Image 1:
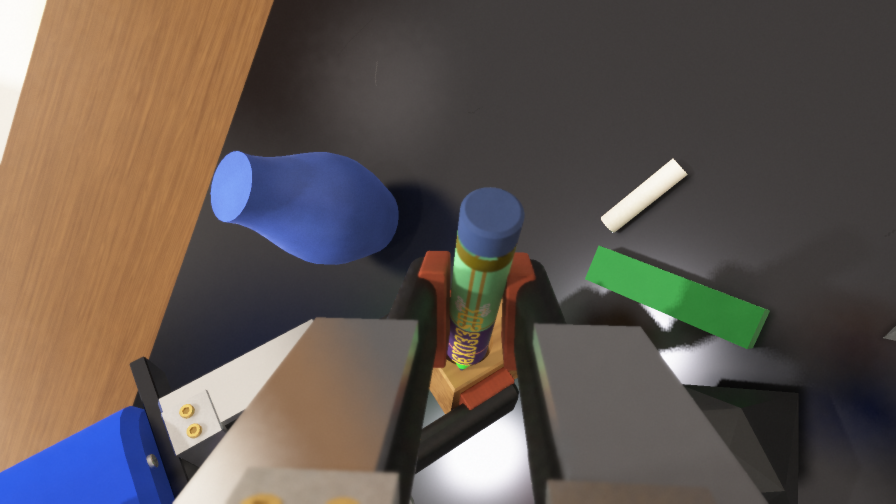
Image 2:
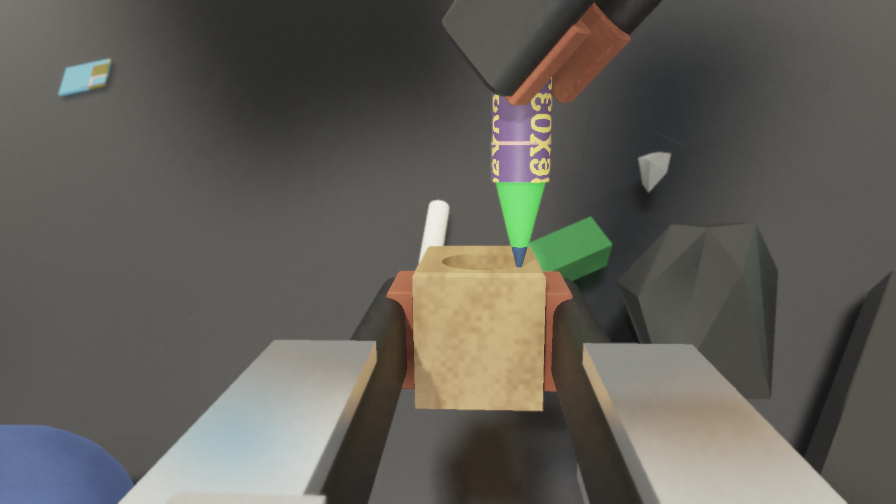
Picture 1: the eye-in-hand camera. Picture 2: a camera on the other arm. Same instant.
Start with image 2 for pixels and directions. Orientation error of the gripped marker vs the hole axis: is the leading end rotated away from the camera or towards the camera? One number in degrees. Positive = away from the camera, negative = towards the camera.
0

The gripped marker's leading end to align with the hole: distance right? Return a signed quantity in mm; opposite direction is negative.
-9.7

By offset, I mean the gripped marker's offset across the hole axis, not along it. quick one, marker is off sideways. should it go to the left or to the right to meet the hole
to the left

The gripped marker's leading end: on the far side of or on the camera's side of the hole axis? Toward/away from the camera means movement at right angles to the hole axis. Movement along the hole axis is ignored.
camera's side

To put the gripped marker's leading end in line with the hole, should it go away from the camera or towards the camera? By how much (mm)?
7.2 mm away
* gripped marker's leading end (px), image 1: [461, 368]
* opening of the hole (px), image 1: [464, 338]
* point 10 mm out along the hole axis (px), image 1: [466, 327]
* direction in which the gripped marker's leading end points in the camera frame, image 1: [-0.05, 0.55, 0.84]
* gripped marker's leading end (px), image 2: [519, 266]
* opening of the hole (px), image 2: [481, 261]
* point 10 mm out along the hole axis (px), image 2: [481, 224]
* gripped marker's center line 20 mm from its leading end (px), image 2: [520, 187]
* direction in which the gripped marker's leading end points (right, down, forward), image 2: [0.01, 0.98, 0.19]
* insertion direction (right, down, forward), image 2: [0.01, 0.98, 0.19]
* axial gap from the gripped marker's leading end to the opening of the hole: 0.2 mm
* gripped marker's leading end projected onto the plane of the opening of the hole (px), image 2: [519, 267]
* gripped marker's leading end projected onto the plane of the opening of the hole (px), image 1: [461, 368]
